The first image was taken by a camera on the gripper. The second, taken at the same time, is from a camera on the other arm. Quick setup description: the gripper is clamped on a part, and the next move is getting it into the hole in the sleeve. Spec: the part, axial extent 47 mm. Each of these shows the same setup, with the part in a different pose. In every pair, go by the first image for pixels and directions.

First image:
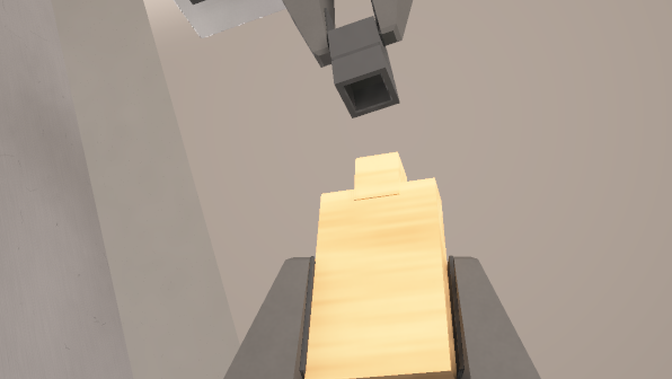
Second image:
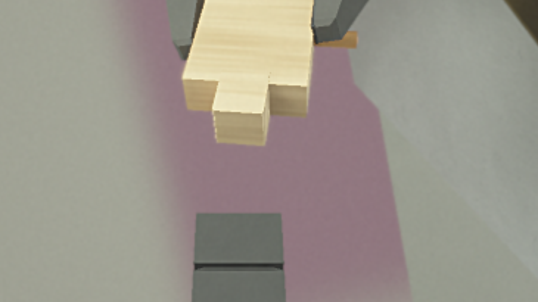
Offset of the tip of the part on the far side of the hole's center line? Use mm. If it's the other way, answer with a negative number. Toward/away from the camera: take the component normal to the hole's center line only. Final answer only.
0
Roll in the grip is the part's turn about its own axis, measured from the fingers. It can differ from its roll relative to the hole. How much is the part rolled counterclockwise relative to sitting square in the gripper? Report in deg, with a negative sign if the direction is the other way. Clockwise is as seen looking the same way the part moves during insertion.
13.6
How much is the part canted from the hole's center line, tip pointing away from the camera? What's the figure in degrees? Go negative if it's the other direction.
-0.8
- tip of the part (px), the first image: (381, 167)

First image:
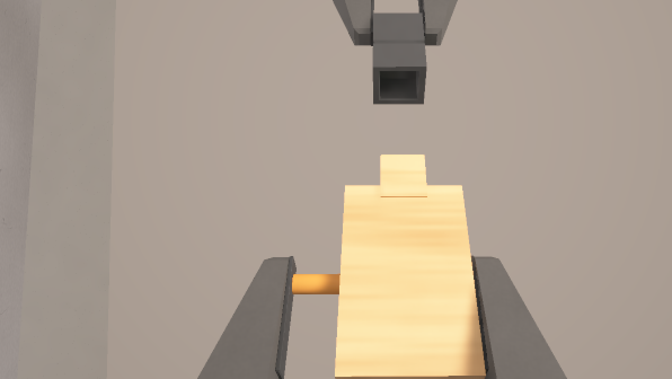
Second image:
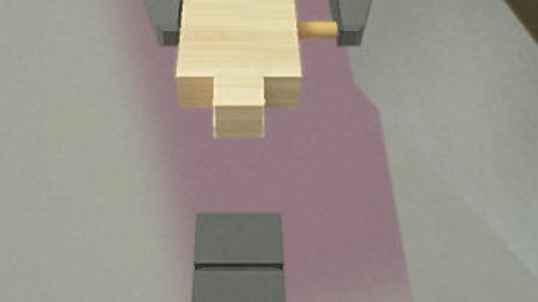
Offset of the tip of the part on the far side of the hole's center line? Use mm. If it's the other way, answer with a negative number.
0
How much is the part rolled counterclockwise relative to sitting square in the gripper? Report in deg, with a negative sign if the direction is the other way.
0.0
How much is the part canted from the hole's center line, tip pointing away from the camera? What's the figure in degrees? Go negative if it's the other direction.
0.0
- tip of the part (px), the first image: (401, 167)

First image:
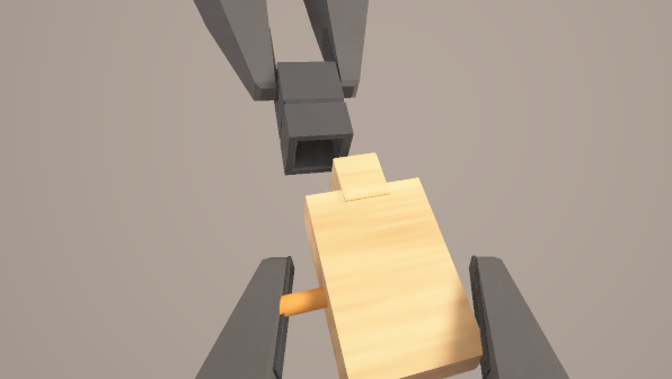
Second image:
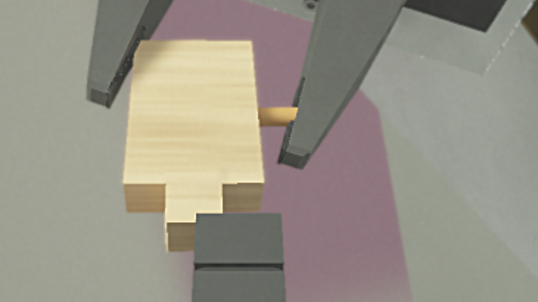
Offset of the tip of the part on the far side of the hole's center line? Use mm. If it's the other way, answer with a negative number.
5
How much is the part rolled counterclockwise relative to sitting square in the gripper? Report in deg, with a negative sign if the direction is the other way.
-8.9
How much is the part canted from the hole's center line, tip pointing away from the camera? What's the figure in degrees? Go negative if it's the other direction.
0.8
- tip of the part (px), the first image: (352, 168)

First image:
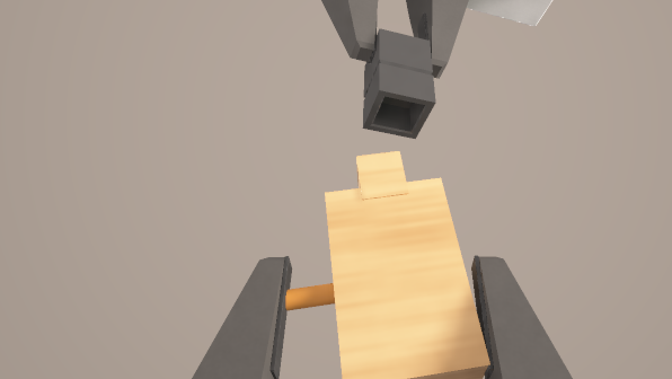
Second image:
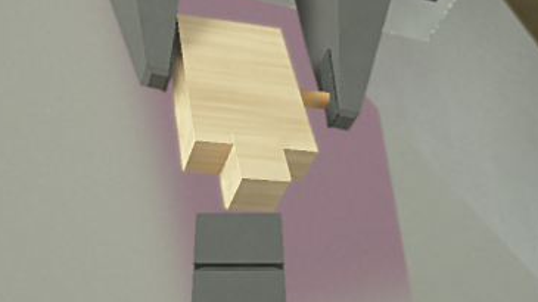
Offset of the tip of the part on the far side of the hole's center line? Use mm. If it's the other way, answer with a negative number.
3
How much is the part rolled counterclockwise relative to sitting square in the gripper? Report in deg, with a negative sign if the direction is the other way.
-0.2
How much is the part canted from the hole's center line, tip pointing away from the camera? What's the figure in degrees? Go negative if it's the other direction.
-2.4
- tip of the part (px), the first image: (377, 165)
